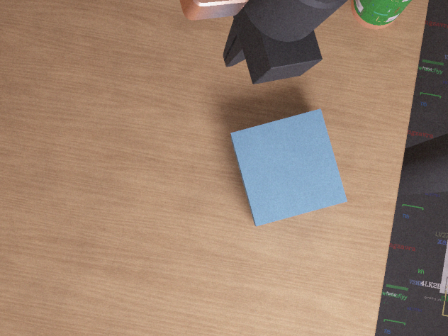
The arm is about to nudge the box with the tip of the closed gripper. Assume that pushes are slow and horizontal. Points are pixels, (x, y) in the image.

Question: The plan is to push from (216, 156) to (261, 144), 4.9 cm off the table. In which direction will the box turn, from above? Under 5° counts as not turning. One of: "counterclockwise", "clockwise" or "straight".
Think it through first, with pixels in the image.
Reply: In the image, it goes mostly right.
The center of mass is at (286, 168).
The push's line passes above the center of mass.
Pushing right, above the center of mass, turns it clockwise.
Answer: clockwise
